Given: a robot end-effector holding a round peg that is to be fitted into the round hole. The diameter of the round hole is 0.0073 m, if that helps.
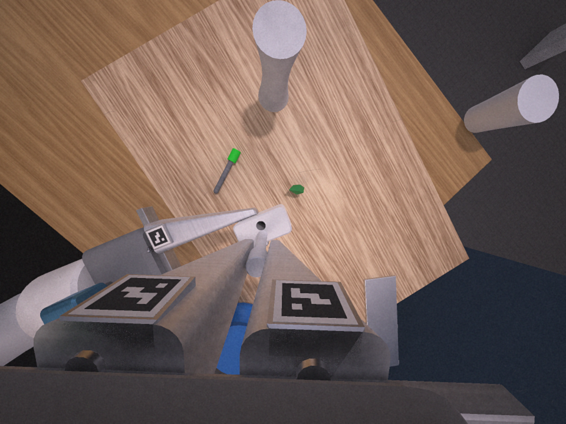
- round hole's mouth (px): (260, 225)
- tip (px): (262, 234)
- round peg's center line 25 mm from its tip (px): (260, 243)
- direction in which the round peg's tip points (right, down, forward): [-0.05, -0.13, 0.99]

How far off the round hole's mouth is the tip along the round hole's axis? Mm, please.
Unclear when looking along the axis: probably 0 to 14 mm. A side view would help.
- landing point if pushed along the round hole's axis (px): (263, 233)
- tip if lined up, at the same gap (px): (260, 226)
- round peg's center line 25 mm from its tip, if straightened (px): (258, 244)

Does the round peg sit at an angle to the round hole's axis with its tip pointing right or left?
left

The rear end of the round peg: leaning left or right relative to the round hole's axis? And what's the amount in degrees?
right, 3°

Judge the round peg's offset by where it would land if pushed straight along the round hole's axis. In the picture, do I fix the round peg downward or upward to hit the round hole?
Fix it upward in the picture.

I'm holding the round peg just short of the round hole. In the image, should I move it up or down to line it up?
up

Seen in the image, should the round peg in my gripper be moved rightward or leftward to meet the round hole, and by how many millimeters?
Leftward, 1.7 mm
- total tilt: 3°
